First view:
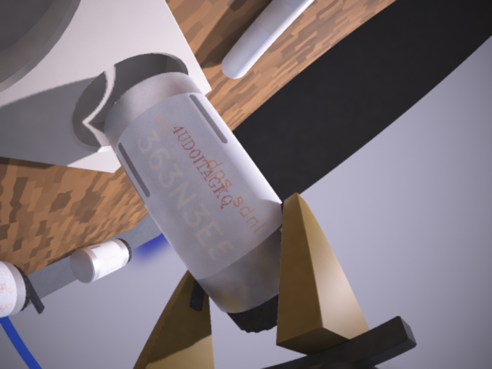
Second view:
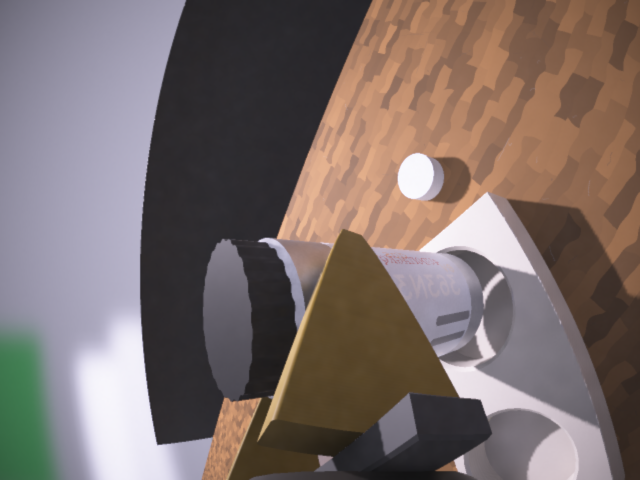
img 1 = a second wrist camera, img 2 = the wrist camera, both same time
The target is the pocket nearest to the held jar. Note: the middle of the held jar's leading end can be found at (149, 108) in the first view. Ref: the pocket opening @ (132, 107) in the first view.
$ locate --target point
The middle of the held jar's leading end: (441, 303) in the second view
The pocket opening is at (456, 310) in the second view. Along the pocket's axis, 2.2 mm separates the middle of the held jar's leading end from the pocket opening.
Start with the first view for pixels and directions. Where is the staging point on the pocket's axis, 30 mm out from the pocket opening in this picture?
(162, 153)
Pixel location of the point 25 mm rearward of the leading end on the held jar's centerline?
(173, 145)
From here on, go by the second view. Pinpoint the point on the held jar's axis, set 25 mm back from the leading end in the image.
(412, 306)
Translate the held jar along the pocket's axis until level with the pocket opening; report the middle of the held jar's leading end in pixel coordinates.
(443, 302)
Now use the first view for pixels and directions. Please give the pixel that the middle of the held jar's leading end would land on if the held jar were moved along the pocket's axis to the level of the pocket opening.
(147, 105)
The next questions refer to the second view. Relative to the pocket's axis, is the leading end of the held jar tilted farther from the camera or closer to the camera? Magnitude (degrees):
1.4 degrees farther
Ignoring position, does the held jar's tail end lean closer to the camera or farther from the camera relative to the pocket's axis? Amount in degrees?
1.4 degrees closer
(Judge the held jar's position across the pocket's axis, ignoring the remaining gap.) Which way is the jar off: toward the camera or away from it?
Away from the camera, 7.3 mm.
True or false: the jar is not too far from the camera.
False
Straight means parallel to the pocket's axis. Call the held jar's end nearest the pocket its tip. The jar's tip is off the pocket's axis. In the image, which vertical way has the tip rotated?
Down
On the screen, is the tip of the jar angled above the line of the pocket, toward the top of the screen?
No
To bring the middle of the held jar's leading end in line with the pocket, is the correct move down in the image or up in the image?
down
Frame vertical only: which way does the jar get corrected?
Toward the bottom
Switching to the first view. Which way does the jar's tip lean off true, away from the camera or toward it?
Toward
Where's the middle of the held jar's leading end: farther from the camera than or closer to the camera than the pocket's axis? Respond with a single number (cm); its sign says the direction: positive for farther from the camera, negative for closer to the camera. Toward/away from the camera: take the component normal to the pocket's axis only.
+0.59
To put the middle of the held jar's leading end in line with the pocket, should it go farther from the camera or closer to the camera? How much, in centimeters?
0.59 cm closer
